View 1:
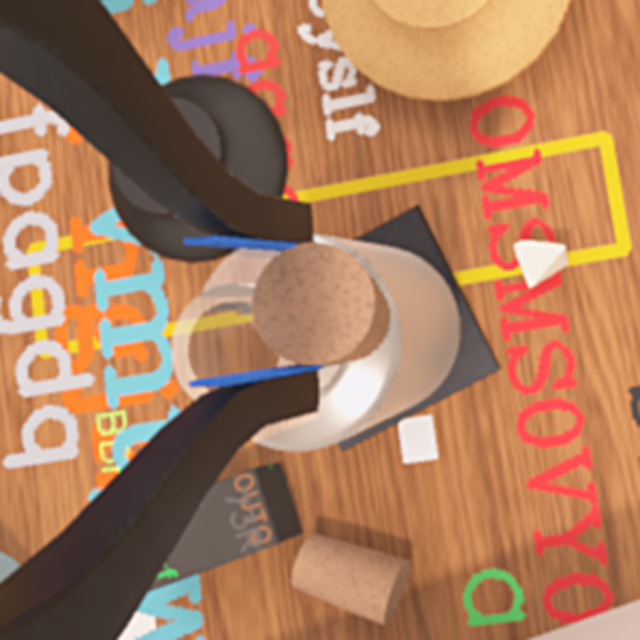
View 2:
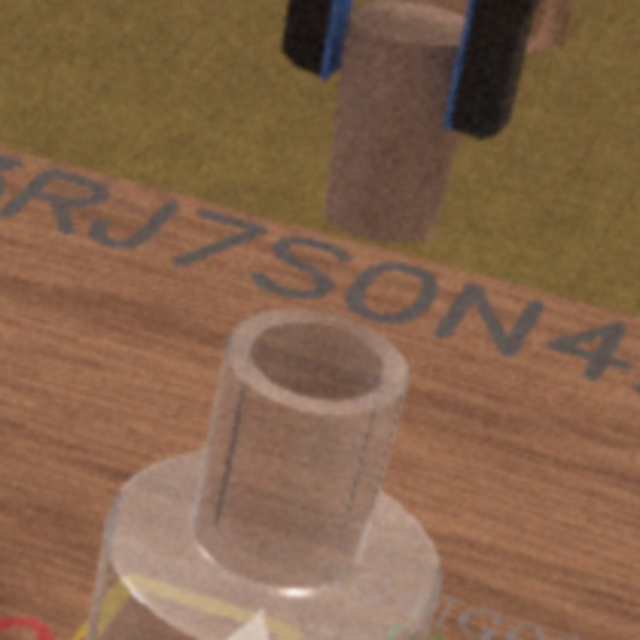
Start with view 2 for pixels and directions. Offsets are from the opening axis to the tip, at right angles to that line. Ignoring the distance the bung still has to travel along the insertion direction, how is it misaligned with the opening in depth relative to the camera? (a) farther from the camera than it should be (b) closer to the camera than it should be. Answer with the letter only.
a

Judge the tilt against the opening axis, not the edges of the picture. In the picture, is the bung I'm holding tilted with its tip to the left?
No

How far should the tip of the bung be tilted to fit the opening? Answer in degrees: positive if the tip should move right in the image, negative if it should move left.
-2.7°

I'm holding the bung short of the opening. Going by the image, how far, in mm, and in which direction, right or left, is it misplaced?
3.7 mm, right

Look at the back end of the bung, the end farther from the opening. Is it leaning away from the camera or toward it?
Away

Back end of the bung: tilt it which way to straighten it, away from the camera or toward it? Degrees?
Toward the camera, 8.5°
